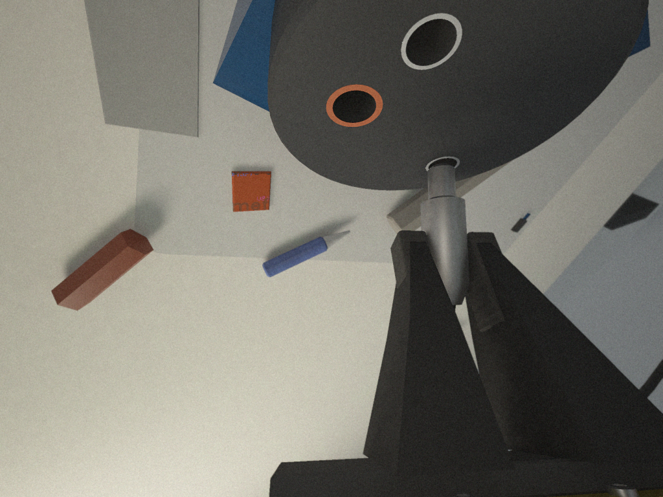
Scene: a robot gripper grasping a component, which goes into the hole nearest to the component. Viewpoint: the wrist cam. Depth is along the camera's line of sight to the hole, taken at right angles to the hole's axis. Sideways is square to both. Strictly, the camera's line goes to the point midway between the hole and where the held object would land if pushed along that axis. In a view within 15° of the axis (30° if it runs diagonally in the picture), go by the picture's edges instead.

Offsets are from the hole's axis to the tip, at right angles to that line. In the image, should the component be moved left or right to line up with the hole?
Right

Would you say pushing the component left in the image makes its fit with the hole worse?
Yes

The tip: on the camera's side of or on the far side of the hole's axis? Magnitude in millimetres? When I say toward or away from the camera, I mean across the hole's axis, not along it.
0 mm

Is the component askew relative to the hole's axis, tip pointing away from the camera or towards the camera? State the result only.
Towards

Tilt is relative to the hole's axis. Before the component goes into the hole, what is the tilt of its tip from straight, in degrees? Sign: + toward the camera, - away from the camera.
+6.9°

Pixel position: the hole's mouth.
(442, 165)

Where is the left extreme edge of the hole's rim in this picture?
(428, 168)

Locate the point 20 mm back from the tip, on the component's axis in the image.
(442, 218)

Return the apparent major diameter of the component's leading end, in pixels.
19 px

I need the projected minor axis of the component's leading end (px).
7 px

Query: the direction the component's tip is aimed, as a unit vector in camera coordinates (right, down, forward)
[0.01, -0.99, 0.12]

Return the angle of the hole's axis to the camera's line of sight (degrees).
61.2°

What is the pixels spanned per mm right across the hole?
2.9

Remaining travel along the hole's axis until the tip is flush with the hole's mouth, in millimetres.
1 mm

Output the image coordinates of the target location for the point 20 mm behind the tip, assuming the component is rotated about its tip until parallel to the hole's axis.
(446, 216)

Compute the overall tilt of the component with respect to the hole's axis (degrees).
7.9°
